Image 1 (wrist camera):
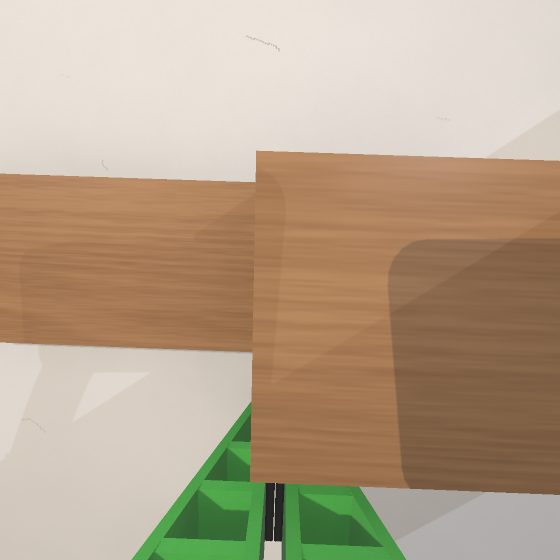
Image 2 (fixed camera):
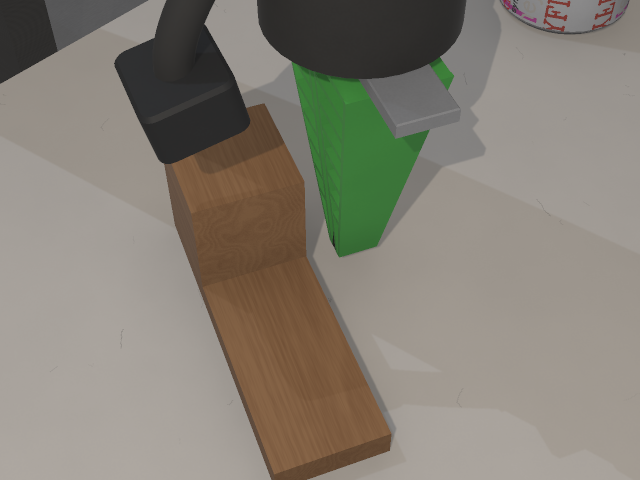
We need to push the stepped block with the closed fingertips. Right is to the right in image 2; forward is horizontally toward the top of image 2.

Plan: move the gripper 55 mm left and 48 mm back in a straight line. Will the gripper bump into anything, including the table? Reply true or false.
true
